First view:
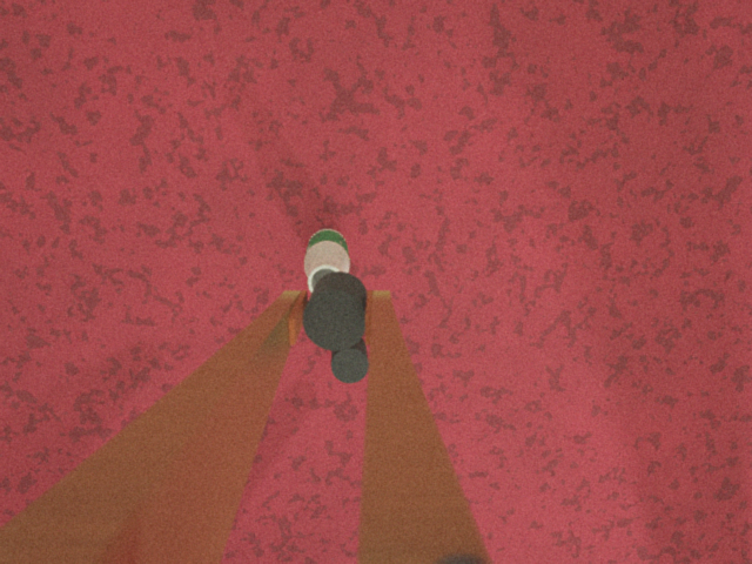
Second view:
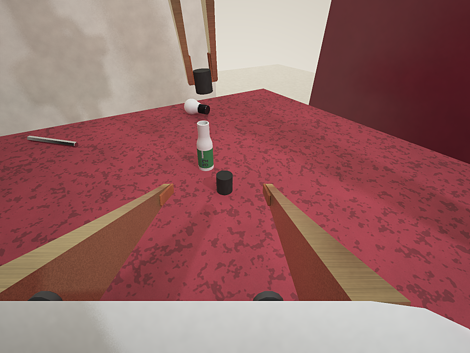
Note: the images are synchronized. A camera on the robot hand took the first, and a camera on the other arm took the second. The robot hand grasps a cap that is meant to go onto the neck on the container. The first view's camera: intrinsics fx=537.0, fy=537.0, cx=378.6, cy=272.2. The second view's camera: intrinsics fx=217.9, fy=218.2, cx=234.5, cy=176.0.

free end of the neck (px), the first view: (325, 282)
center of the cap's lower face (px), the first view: (339, 298)
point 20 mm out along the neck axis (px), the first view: (325, 299)
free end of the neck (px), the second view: (202, 122)
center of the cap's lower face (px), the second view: (204, 92)
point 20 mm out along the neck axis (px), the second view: (201, 104)
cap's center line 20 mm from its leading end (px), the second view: (201, 70)
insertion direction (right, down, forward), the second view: [-0.02, 0.80, 0.60]
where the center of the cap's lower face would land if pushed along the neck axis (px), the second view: (206, 121)
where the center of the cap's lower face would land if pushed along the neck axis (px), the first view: (338, 272)
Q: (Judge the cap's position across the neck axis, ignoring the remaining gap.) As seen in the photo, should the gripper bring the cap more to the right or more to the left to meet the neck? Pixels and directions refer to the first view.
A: It should bring it more to the left.
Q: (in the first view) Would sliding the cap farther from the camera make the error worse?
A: No
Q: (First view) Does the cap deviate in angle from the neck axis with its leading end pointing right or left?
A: right
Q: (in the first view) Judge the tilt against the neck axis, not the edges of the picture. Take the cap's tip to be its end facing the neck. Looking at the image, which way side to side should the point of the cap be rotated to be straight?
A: Left
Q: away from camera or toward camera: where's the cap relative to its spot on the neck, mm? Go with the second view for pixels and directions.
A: away from camera, 4.5 mm
